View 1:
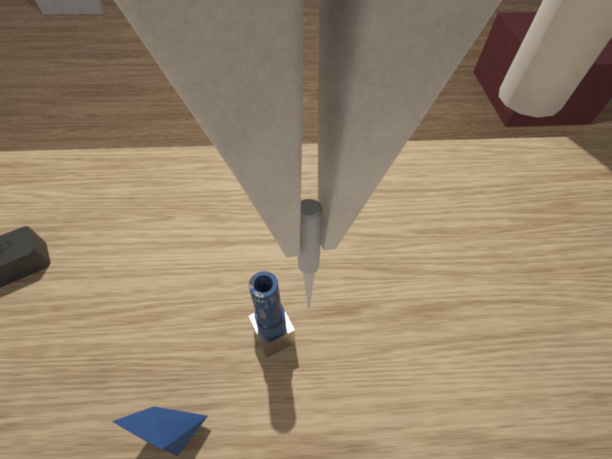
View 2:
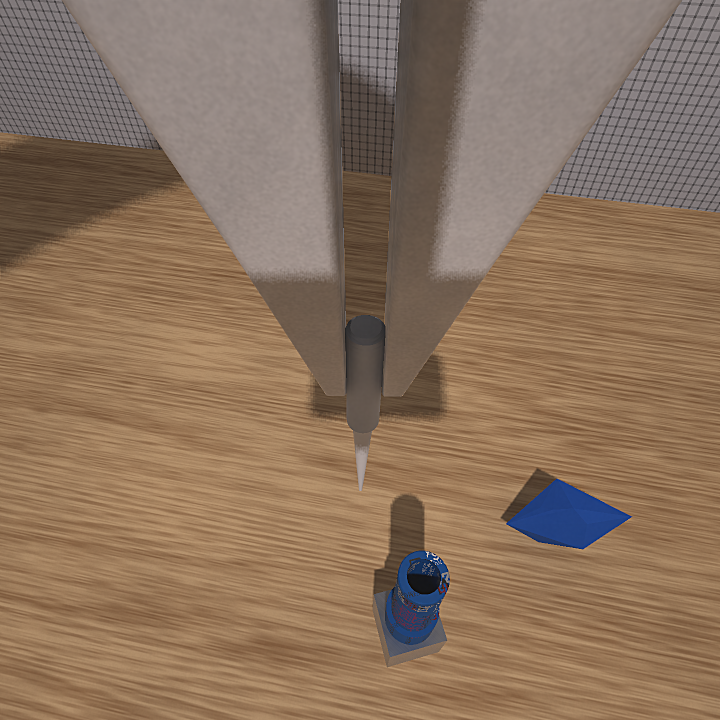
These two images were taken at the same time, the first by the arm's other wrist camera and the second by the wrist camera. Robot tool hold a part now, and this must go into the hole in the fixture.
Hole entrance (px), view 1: (263, 283)
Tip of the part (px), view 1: (308, 307)
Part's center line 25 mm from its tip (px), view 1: (308, 286)
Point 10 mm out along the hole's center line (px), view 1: (261, 275)
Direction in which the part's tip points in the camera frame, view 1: [0.01, 0.57, 0.82]
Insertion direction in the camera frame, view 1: [0.00, 0.58, 0.81]
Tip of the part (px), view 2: (360, 489)
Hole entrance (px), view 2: (423, 576)
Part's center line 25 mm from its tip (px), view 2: (361, 454)
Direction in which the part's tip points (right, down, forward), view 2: [-0.01, 0.61, 0.79]
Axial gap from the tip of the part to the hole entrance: 12 mm
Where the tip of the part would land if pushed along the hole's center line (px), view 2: (360, 503)
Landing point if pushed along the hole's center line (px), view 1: (308, 316)
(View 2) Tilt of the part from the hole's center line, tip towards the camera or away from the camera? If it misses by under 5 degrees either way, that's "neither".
neither
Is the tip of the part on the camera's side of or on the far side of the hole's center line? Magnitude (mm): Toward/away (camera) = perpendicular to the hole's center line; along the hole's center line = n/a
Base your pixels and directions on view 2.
21 mm to the far side
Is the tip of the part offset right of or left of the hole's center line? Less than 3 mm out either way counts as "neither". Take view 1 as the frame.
Right
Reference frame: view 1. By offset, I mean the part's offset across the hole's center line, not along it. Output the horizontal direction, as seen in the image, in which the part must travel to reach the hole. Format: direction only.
left
